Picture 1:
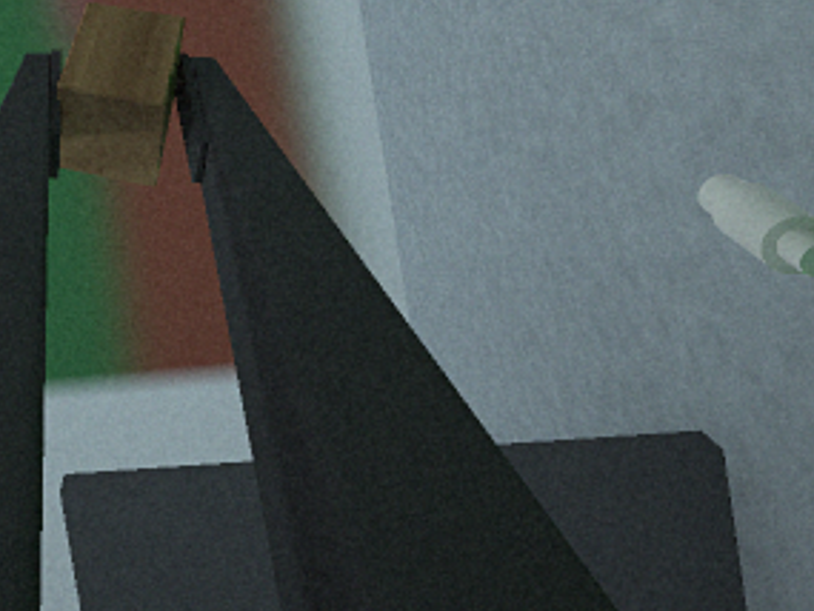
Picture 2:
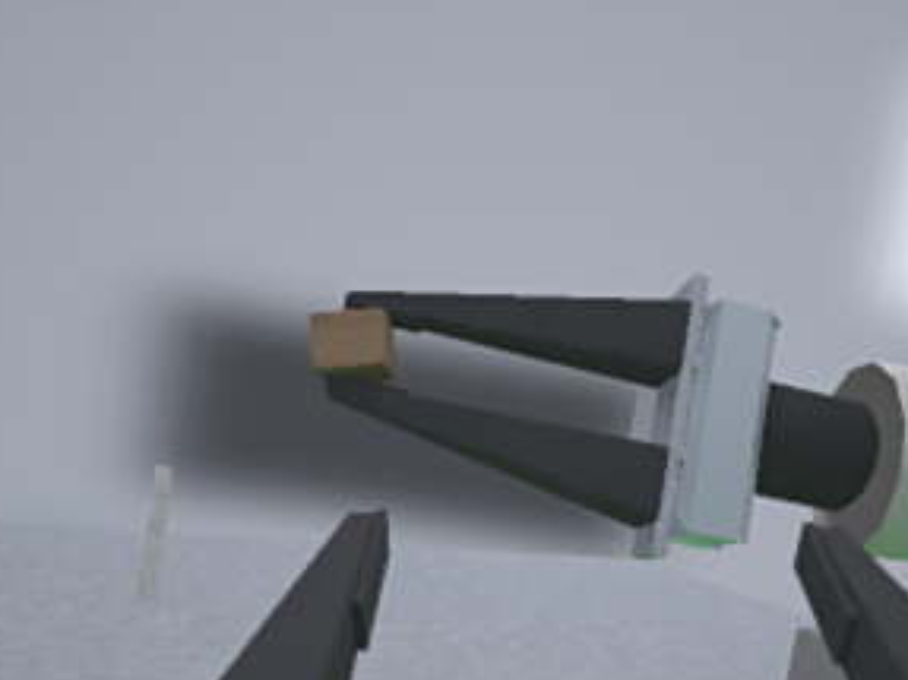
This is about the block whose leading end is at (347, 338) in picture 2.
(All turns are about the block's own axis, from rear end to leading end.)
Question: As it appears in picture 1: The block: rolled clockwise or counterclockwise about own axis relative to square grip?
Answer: clockwise
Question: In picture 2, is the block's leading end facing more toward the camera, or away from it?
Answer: toward
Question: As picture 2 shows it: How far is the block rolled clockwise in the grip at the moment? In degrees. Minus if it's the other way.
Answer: -14
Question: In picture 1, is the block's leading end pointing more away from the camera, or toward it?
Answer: away
